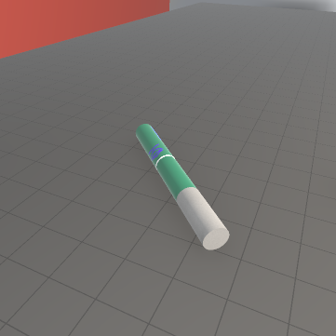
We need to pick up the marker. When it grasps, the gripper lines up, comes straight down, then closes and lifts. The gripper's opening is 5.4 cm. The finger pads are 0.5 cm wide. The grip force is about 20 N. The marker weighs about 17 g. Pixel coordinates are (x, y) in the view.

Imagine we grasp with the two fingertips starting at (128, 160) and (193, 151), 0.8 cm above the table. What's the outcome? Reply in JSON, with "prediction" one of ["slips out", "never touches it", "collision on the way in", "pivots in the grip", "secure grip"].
{"prediction": "secure grip"}
